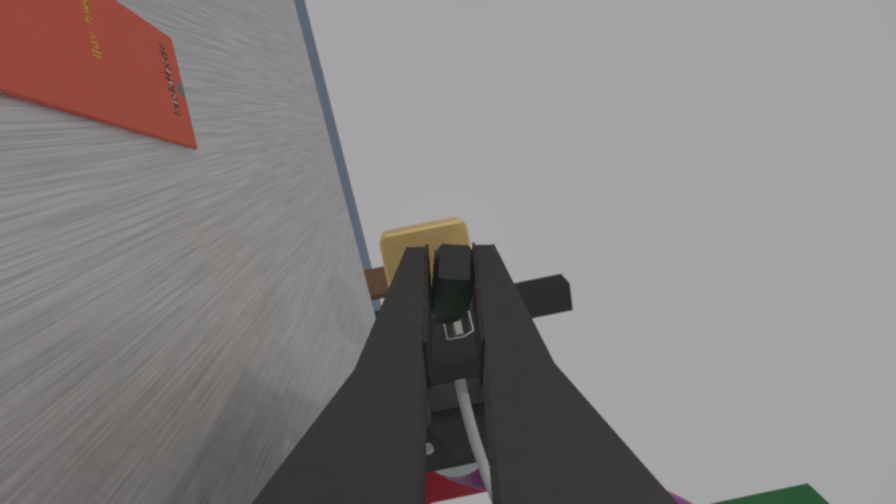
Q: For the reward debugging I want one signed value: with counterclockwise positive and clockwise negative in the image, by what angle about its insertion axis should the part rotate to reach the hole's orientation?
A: 13°
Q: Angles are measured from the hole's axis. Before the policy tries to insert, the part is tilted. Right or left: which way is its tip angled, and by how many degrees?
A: Left, 3 degrees
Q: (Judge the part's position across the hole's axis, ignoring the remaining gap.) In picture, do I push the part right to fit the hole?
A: Yes
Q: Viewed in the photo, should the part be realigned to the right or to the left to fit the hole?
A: Right
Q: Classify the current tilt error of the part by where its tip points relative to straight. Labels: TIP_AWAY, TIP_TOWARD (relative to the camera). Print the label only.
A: TIP_AWAY
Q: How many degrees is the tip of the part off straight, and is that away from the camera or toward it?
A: 3°, away from the camera
